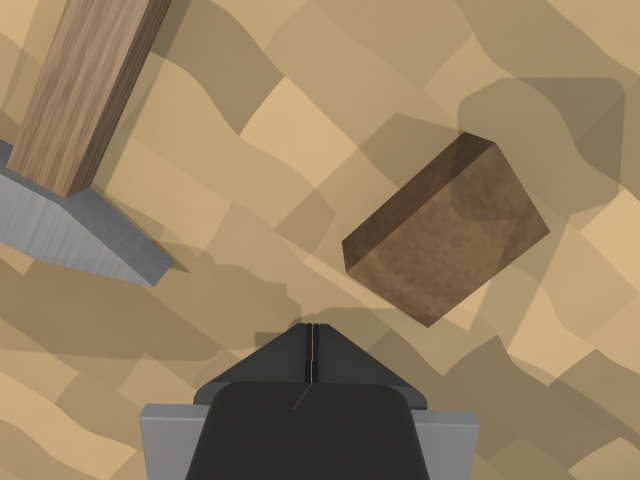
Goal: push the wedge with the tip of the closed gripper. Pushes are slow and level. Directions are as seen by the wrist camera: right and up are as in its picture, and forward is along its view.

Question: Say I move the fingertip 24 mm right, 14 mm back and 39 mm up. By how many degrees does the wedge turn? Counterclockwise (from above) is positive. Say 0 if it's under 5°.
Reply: -22

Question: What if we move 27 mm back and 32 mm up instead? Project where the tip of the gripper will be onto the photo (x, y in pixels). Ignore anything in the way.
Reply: (311, 260)
